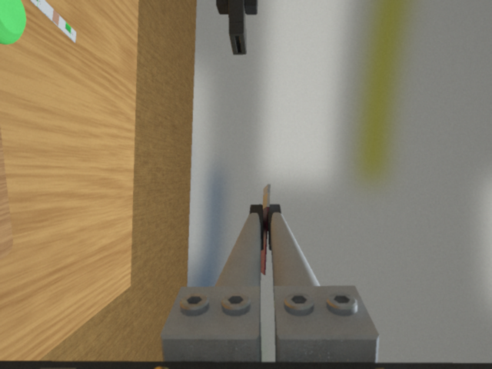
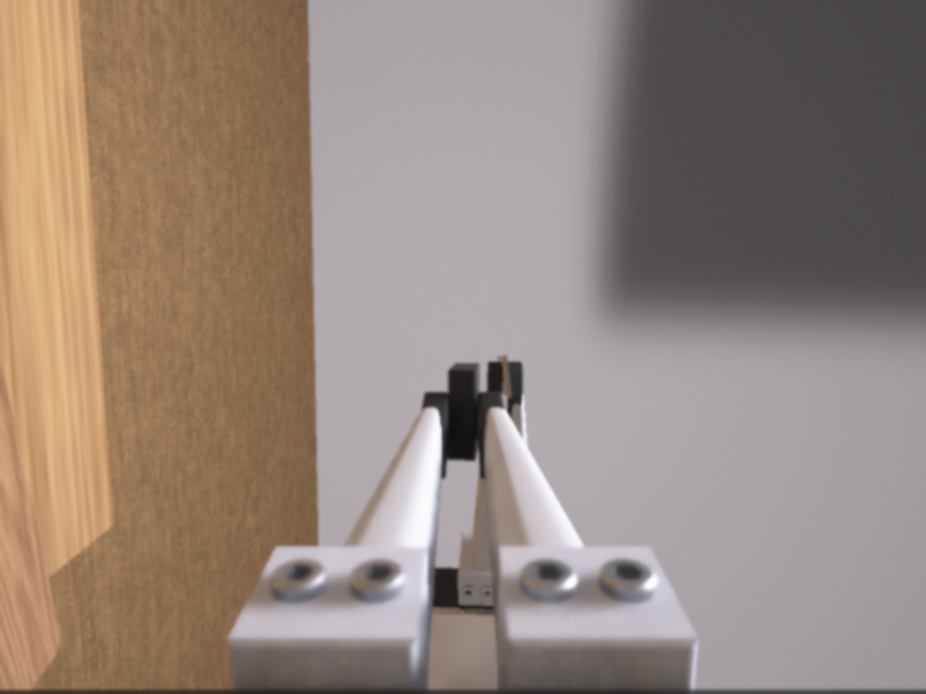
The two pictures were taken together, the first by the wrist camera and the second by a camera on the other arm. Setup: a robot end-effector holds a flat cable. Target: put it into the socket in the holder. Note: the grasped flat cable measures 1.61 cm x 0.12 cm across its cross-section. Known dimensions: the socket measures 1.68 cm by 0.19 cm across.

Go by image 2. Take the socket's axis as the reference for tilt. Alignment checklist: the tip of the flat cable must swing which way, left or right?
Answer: left
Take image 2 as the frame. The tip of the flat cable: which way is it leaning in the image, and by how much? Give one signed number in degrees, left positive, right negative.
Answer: -4°
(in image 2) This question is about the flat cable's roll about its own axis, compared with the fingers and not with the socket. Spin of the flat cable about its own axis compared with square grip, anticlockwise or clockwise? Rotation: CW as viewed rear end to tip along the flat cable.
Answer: Clockwise
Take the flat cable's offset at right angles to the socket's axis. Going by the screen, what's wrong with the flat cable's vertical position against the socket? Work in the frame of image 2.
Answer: It's high
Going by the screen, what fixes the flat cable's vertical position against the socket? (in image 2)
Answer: Bring it lower
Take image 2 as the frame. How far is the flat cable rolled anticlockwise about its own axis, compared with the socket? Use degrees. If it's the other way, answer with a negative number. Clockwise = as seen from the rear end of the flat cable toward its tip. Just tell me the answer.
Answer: -7
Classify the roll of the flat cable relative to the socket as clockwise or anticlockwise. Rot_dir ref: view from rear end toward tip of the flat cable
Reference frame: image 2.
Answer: Clockwise
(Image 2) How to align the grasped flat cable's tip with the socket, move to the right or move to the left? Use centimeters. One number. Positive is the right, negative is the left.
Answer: -1.21
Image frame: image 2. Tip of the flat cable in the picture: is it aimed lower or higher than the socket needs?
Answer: higher
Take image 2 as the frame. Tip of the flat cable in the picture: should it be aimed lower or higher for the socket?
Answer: lower
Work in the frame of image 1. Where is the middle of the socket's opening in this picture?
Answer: (238, 45)
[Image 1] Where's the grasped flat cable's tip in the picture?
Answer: (266, 186)
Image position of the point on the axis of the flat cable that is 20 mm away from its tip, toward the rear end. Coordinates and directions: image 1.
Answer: (264, 230)
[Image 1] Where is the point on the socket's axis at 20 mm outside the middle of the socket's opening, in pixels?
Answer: (238, 86)
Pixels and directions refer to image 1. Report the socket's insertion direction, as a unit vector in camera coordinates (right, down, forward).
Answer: [-0.02, -1.00, 0.08]
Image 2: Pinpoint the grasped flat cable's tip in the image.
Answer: (507, 376)
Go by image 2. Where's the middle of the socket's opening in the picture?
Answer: (466, 402)
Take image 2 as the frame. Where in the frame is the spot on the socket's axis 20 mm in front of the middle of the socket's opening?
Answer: (470, 394)
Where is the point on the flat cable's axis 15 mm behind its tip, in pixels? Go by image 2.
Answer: (504, 375)
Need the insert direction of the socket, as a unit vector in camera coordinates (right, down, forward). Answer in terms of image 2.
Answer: [-0.05, 0.04, -1.00]
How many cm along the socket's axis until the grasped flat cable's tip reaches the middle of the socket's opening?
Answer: 6.76 cm
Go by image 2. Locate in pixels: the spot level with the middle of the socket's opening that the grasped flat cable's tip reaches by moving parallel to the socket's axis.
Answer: (511, 397)
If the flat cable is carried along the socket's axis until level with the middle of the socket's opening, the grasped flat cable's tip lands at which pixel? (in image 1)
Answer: (263, 45)
